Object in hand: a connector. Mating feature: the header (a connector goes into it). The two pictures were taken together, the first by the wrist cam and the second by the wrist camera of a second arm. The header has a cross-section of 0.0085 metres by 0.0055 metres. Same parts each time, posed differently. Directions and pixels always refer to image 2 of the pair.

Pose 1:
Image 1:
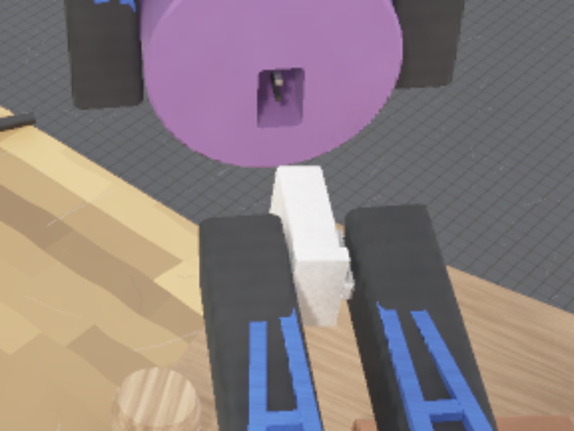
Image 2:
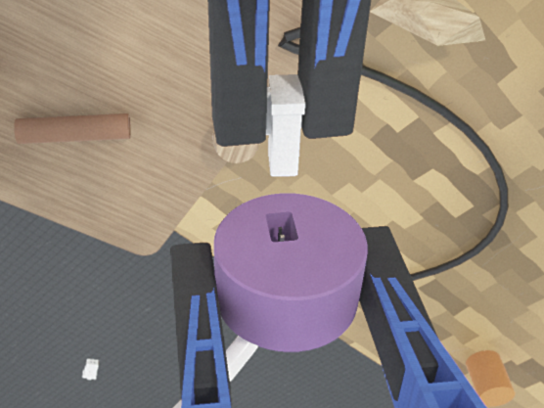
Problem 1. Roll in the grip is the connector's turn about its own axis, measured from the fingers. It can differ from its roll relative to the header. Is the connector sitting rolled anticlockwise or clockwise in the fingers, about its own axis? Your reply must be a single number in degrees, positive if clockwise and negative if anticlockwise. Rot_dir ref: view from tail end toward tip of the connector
5
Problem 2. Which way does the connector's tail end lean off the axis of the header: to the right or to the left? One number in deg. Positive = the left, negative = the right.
0
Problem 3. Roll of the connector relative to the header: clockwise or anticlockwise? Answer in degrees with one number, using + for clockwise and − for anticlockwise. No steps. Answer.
5
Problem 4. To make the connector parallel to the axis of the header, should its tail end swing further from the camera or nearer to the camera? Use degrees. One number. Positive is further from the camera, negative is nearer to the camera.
0
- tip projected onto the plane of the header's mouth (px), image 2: (279, 216)
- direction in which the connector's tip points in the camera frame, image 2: [0.06, 0.70, 0.71]

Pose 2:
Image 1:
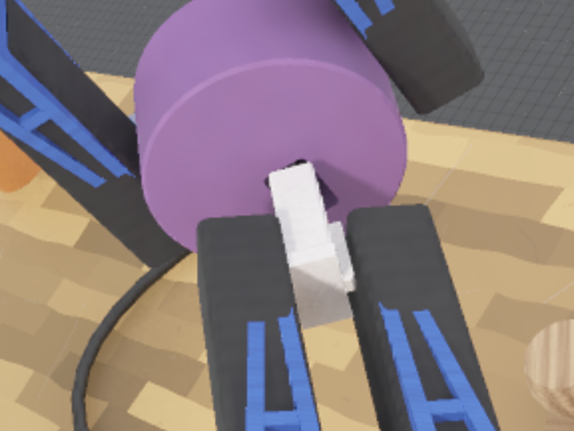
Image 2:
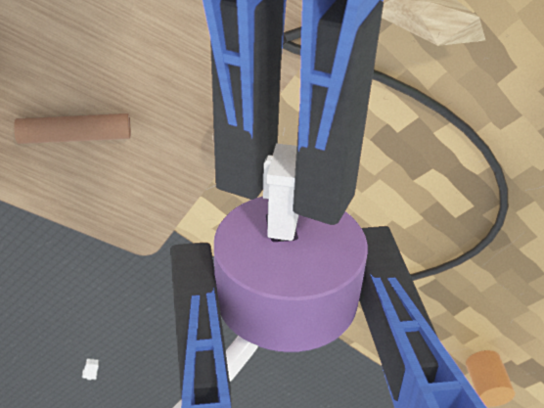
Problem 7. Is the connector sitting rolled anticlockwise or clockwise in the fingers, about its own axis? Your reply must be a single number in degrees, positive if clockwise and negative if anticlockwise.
-15
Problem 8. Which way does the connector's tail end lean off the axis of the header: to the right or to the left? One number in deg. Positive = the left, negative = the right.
0
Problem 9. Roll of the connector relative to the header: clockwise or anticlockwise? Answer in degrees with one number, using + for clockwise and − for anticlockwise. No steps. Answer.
19
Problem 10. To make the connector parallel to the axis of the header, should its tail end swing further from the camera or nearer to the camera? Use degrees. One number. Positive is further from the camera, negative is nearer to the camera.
0
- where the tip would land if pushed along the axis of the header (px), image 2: (282, 231)
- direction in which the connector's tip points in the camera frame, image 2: [0.06, 0.70, 0.71]

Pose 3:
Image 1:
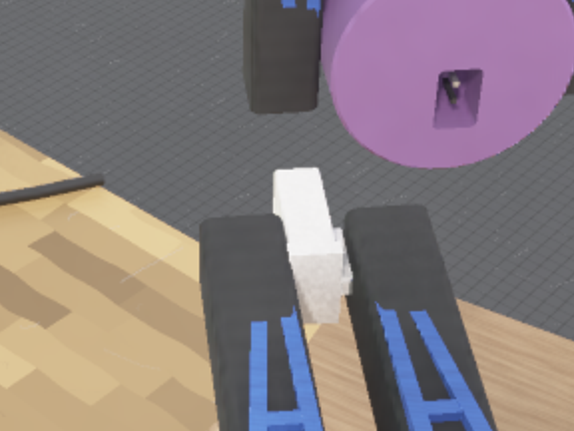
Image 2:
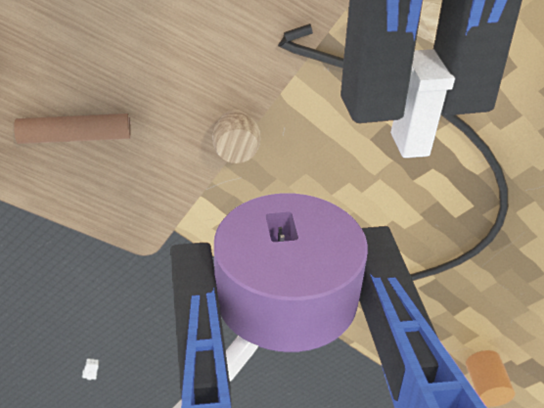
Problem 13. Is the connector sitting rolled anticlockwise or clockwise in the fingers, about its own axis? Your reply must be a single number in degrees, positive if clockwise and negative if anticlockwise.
0
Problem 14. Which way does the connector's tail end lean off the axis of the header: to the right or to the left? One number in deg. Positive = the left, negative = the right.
-1
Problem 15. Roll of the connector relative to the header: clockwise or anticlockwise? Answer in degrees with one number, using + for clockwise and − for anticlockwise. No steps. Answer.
0
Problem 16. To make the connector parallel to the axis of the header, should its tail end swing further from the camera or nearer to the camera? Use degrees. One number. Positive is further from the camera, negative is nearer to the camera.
0
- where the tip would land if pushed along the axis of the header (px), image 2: (394, 217)
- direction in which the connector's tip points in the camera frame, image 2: [0.04, 0.71, 0.71]

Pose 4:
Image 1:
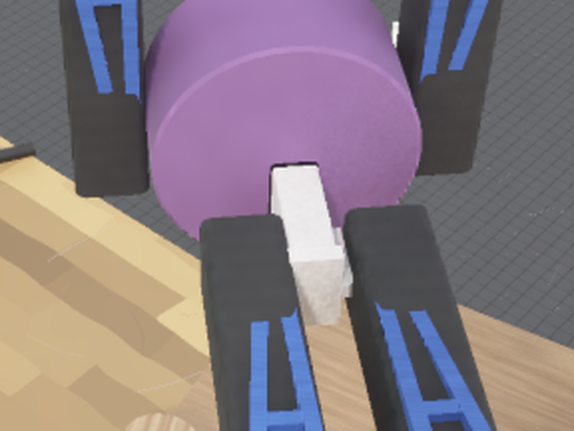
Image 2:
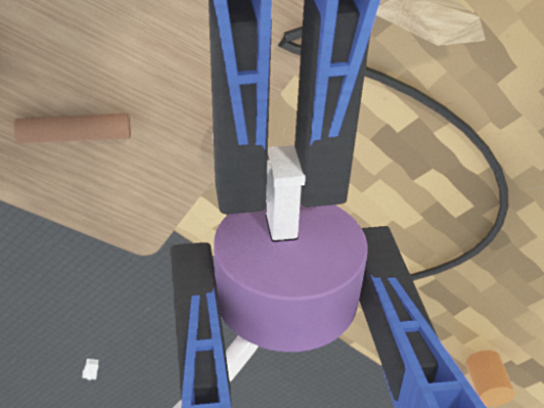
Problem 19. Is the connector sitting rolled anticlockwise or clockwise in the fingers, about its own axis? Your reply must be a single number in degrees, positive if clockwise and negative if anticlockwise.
0
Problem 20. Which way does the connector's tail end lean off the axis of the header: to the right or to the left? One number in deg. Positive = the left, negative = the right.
0
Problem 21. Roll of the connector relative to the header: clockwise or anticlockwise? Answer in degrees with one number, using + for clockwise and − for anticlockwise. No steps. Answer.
0
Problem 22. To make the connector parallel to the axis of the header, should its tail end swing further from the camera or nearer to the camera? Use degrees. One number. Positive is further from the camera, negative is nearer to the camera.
0
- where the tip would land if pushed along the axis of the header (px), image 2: (281, 226)
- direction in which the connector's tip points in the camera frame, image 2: [0.06, 0.70, 0.71]

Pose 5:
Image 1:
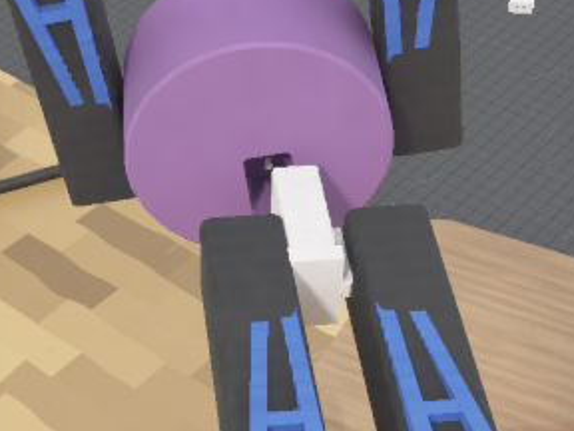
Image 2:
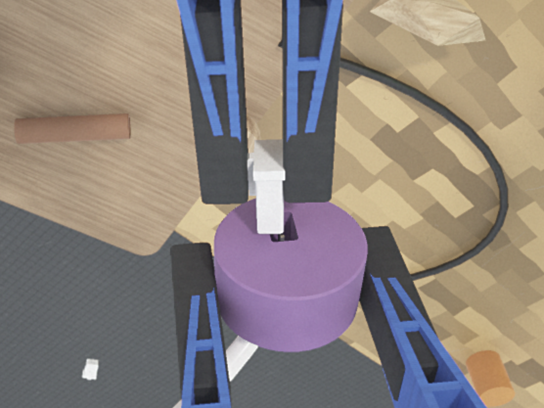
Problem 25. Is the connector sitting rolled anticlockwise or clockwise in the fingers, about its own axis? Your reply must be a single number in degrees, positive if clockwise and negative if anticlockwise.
0
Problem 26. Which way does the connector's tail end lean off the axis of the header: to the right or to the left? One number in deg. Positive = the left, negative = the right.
3
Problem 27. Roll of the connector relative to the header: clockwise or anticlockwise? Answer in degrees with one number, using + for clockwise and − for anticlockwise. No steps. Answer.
9
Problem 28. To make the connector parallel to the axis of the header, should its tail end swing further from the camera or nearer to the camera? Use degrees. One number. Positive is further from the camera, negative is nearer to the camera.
0
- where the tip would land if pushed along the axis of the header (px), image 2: (270, 227)
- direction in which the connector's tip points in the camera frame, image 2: [0.10, 0.70, 0.71]
